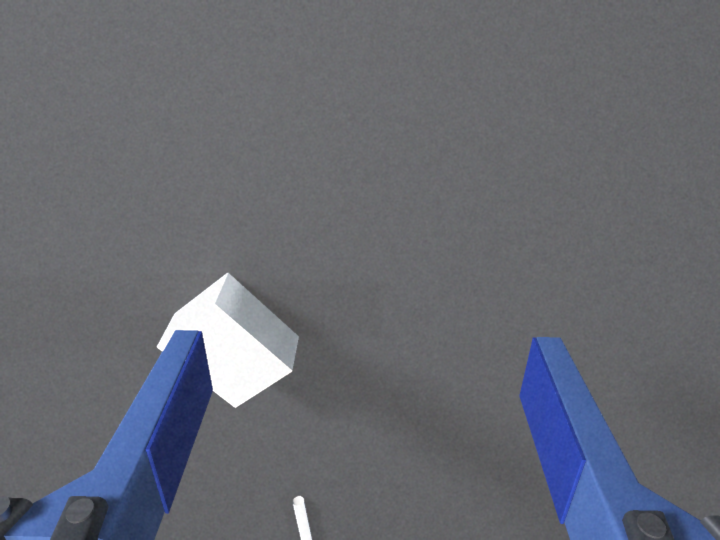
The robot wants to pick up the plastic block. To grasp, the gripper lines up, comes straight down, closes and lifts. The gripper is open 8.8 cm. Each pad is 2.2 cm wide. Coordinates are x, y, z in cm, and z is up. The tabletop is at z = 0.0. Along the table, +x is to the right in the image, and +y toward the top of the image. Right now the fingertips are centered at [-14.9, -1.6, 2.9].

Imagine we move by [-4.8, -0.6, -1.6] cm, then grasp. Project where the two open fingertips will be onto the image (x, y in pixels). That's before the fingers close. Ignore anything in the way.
[70, 338] and [353, 344]

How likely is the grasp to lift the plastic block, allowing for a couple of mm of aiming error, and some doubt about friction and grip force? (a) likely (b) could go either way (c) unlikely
a

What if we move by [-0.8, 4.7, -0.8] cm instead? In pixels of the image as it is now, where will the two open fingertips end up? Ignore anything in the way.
[155, 193] and [515, 199]

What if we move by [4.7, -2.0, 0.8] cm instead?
[377, 435] and [688, 442]

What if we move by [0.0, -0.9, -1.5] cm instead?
[225, 351] and [509, 357]
